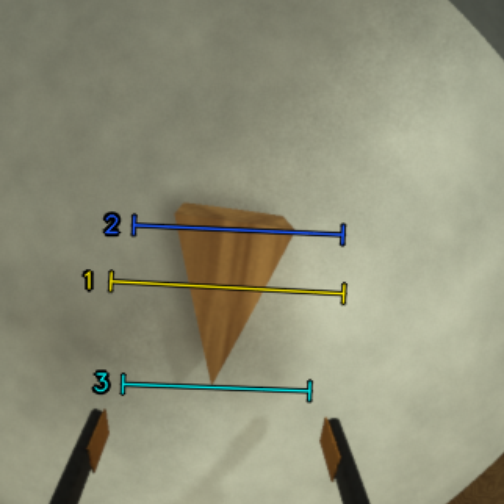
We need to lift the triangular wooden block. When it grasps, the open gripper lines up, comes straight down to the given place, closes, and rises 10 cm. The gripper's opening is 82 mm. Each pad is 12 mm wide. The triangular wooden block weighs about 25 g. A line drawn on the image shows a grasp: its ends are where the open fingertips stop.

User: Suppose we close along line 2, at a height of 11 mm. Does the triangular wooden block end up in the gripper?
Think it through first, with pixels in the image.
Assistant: Open fingertips: (134, 225) and (342, 234)
Way in: clear.
The fingers overlap it by 20 mm from their tips.
Width at the pads: 39 mm
Once gripped, the pads press on it about 5° from head-on.
Weight: about 25 g
Center of mass: (226, 269), 17 mm horizontally from the middle of where it's gripped
The pads can hold that.
Answer: Yes
